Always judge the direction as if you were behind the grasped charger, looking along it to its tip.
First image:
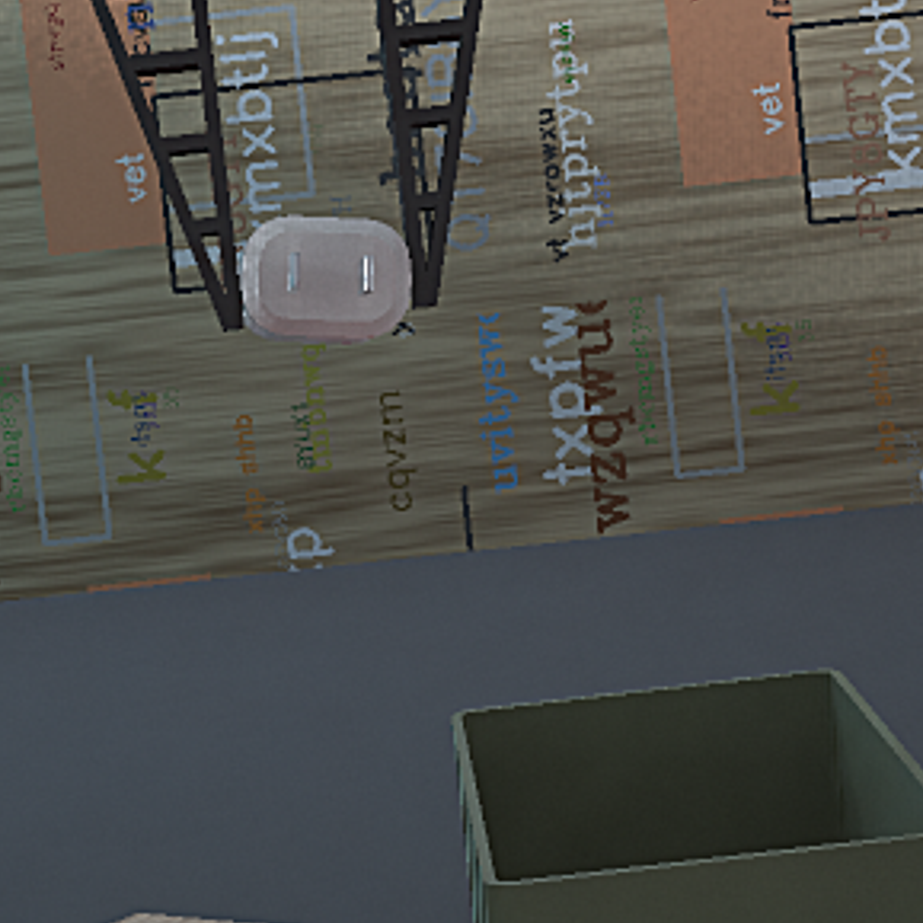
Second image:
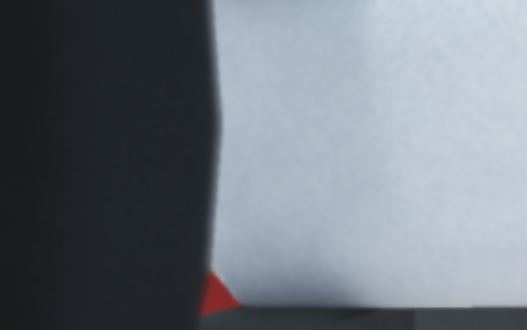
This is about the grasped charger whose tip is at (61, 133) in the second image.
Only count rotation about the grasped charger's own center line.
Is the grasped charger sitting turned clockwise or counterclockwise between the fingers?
counterclockwise
